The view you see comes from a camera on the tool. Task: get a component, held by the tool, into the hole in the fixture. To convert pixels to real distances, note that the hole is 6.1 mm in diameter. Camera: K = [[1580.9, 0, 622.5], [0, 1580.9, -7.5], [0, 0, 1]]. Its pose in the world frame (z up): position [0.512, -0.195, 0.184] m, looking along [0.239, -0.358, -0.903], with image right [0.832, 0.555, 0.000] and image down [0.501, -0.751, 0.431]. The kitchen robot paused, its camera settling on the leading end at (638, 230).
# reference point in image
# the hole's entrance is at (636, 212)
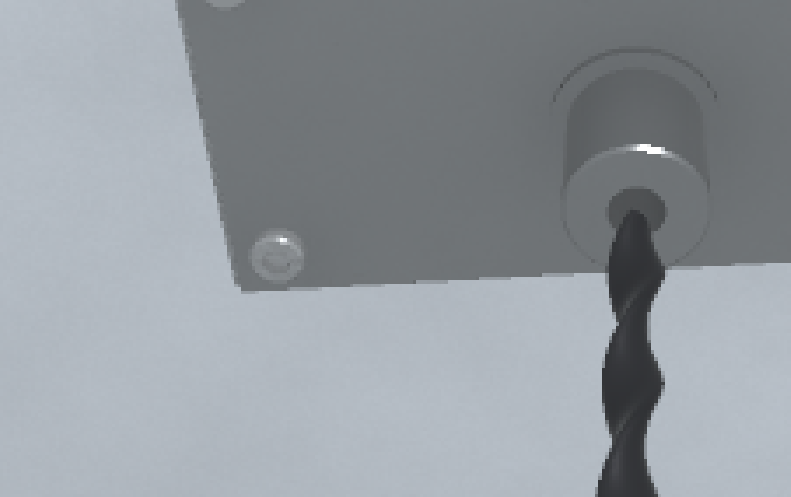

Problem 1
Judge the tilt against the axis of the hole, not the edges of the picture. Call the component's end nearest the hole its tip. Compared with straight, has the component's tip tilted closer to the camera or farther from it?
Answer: Closer to the camera.
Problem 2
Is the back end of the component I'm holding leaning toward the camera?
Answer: No.
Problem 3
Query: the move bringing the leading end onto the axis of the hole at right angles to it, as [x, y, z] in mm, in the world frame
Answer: [0.5, -0.9, 0.0]
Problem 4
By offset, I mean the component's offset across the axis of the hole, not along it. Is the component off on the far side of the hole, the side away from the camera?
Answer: No
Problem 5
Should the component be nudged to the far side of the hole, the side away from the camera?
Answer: Yes
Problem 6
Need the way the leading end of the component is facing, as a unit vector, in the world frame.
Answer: [-0.04, 0.12, -0.99]
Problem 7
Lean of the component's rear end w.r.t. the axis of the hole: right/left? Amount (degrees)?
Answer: Left, 2 degrees
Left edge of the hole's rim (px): (607, 212)
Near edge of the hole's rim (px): (636, 187)
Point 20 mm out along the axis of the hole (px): (638, 333)
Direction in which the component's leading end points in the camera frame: [0.03, -0.54, 0.84]
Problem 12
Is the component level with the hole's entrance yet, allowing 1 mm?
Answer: No
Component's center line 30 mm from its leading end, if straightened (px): (641, 435)
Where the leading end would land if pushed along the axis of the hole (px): (637, 204)
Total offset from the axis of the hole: 1.0 mm
